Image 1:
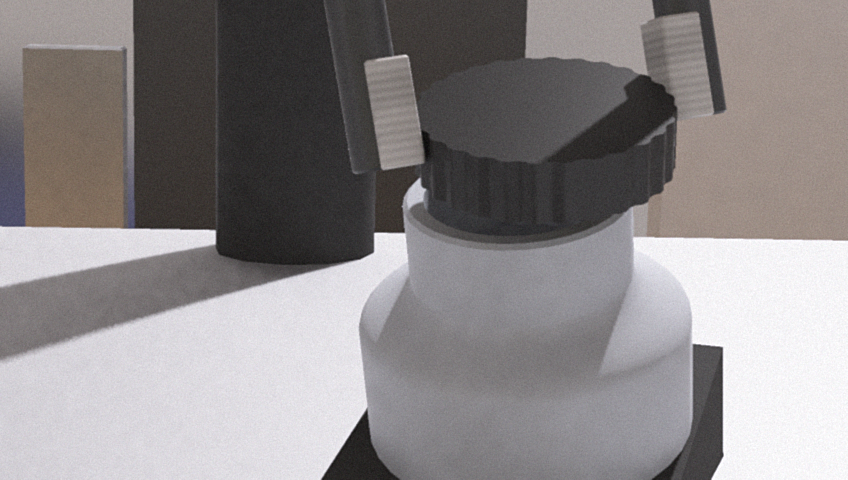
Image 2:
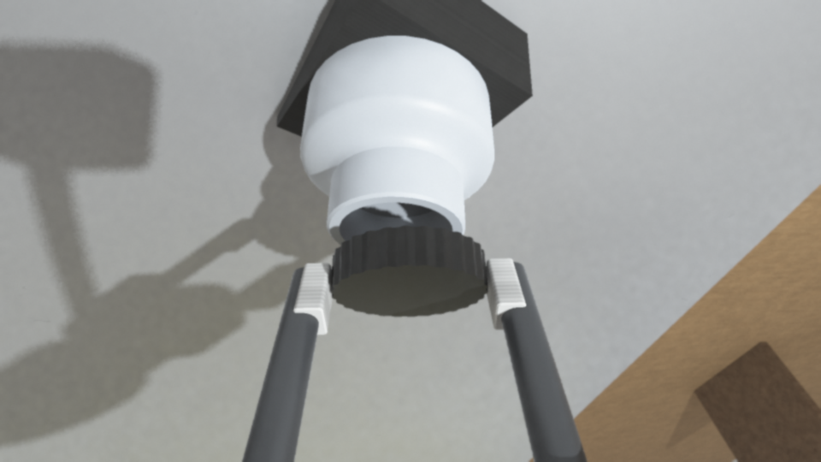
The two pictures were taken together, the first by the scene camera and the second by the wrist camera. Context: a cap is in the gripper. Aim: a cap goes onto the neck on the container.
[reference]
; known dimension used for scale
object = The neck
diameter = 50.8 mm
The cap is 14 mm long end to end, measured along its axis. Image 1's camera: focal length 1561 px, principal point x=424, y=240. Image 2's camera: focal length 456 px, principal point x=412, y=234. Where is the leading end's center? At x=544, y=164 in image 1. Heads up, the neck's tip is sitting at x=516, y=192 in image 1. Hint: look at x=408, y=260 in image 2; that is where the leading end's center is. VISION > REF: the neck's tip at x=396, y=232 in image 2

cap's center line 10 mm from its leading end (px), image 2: x=409, y=285
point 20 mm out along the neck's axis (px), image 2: x=394, y=283
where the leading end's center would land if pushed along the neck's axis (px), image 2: x=409, y=240
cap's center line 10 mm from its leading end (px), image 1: x=544, y=121

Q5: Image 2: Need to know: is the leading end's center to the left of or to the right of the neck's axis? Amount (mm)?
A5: right, 4.8 mm

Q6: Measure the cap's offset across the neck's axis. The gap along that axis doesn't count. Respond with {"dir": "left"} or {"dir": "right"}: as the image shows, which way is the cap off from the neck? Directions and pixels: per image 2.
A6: {"dir": "right"}

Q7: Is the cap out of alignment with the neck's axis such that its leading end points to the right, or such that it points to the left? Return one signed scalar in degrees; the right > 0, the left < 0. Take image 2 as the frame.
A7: -2

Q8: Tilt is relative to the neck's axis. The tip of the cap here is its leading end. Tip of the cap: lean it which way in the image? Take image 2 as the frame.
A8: Right
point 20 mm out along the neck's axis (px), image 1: x=512, y=108

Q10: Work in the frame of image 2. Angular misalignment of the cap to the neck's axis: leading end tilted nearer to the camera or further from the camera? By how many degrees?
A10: nearer, 2°

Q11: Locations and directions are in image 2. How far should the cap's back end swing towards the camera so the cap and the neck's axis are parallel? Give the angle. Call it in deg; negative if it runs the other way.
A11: +2

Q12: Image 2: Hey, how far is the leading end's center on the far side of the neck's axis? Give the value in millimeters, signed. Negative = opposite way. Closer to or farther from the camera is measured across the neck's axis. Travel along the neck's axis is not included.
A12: +5.8

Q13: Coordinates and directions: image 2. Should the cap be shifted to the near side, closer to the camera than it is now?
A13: Yes
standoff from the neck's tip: 8.5 mm
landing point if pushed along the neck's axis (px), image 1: x=546, y=199
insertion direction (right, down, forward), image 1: [0.08, 0.89, 0.46]

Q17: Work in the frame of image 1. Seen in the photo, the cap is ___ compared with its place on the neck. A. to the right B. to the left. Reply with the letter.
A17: A

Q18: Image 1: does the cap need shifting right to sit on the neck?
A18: no
